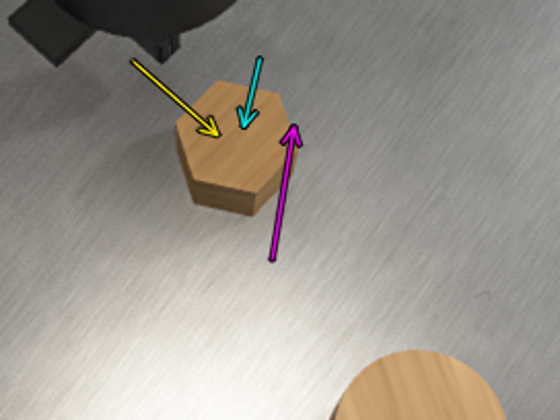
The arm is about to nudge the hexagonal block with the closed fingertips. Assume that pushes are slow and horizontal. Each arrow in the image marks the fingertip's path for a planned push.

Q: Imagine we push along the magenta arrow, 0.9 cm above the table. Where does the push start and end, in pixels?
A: From (272, 259) to (293, 127)

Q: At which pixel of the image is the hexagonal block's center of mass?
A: (235, 149)

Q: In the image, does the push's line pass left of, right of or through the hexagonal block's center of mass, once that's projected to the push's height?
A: Right of it

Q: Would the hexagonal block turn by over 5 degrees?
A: Yes.
